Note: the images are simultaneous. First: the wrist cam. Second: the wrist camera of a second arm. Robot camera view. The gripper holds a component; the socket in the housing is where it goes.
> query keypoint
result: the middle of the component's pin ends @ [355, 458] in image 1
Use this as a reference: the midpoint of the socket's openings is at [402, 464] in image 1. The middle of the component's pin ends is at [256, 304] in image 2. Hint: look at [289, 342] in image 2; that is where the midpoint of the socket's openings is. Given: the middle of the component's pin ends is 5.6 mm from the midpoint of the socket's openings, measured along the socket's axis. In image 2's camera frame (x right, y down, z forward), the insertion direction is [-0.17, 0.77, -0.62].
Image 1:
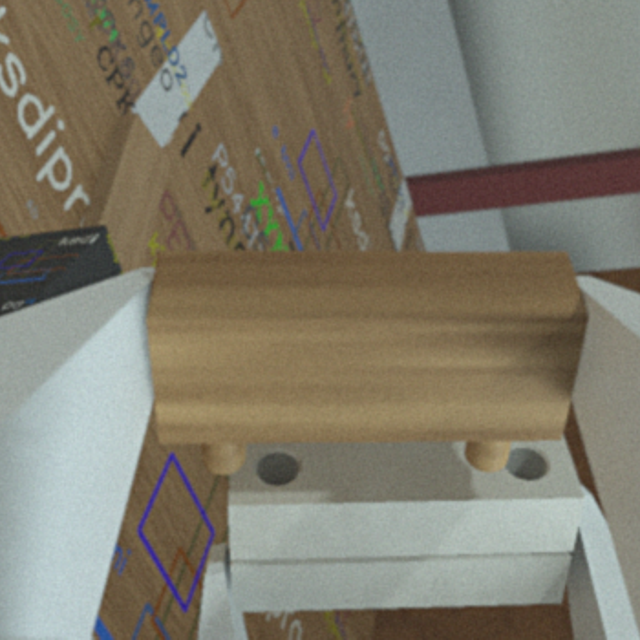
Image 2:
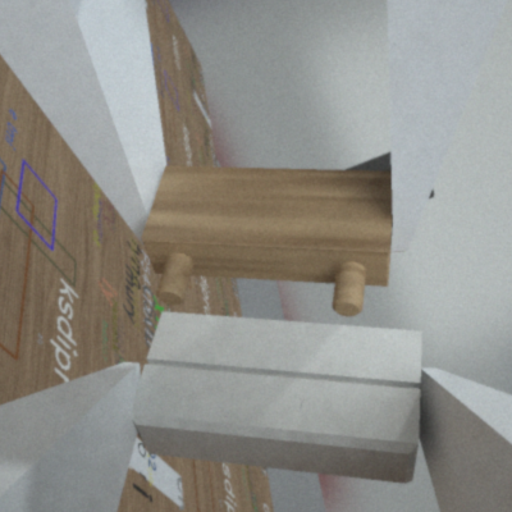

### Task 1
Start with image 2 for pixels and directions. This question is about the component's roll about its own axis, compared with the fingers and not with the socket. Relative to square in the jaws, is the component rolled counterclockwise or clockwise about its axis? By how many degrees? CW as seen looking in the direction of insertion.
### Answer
3° counterclockwise
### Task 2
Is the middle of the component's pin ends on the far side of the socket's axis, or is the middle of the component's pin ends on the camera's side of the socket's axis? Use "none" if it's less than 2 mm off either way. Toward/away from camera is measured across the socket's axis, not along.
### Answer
Camera's side
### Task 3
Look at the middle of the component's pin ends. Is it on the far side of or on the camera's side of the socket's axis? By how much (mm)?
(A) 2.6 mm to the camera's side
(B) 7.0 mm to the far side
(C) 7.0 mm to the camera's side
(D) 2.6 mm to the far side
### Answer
A
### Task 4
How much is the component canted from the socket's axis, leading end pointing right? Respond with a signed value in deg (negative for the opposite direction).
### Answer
1
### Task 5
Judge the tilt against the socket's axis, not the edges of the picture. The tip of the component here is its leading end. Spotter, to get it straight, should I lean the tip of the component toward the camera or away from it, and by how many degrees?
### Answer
Toward the camera, 4°
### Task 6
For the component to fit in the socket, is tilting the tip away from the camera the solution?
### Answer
No
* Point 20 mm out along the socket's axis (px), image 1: [412, 356]
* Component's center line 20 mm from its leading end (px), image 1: [362, 354]
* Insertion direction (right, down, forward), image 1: [-0.02, 0.86, 0.51]
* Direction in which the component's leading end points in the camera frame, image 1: [-0.03, 0.82, 0.57]
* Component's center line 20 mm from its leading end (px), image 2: [271, 227]
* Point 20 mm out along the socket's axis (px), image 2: [303, 266]
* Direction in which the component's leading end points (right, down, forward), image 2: [-0.16, 0.81, -0.56]
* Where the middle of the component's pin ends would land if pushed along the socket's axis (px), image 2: [251, 326]
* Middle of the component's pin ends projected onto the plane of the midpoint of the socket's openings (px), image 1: [354, 487]
